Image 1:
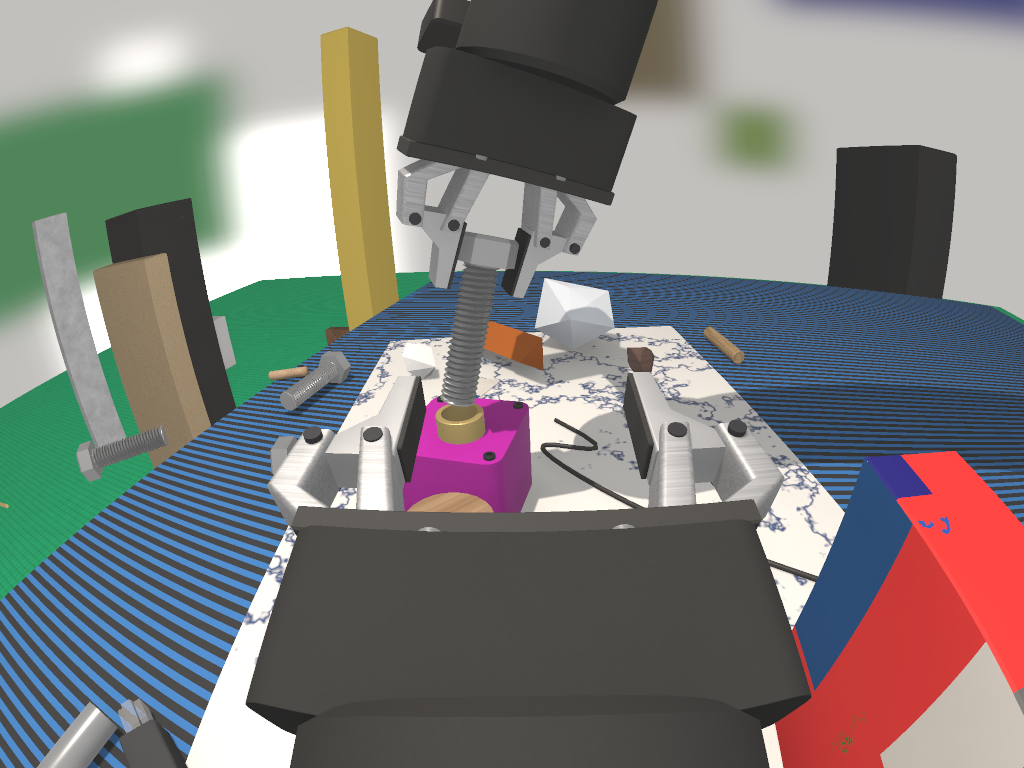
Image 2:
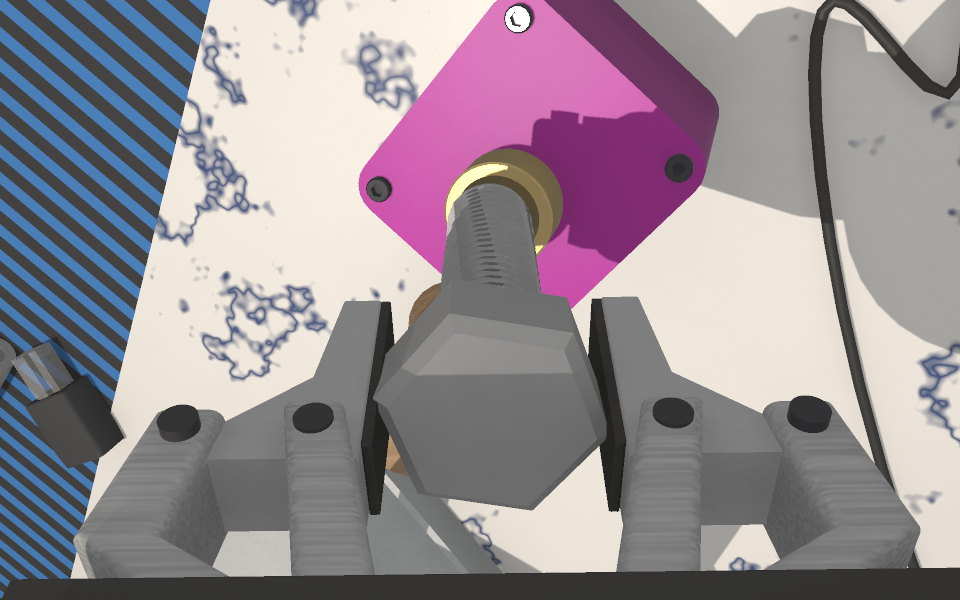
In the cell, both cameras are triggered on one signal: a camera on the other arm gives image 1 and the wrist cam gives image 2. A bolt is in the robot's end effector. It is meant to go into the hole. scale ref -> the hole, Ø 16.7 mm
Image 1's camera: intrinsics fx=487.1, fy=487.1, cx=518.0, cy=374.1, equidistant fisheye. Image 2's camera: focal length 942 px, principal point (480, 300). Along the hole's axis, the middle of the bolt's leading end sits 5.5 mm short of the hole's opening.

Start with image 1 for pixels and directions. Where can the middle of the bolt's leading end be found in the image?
(457, 400)
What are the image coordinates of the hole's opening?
(459, 412)
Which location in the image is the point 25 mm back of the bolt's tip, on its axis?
(466, 346)
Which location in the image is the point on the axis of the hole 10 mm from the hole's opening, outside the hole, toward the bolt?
(457, 392)
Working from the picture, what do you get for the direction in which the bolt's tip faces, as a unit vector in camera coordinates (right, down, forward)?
[-0.20, 0.94, 0.27]
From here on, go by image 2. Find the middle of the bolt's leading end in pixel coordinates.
(489, 221)
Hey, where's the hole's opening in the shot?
(497, 217)
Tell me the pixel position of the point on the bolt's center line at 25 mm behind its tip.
(490, 270)
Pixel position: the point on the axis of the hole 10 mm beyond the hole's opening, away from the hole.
(483, 234)
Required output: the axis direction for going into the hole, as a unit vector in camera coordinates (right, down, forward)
[0.28, -0.40, 0.88]
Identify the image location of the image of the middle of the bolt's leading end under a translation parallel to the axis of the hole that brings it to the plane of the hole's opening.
(497, 212)
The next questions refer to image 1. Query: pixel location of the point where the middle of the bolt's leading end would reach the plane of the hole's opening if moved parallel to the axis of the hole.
(458, 411)
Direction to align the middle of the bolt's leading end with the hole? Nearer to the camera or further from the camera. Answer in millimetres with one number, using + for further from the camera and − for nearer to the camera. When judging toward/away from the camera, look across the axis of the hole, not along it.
-0.9
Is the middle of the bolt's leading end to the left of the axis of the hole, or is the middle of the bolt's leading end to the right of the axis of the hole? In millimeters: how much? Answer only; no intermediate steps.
0.3 mm left
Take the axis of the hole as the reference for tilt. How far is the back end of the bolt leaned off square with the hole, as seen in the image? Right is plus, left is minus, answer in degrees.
15°
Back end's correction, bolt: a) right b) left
b
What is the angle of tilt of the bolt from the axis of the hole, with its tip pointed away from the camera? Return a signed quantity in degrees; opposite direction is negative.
-5
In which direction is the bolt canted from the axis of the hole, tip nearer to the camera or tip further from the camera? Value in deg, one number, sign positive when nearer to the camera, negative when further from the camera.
5
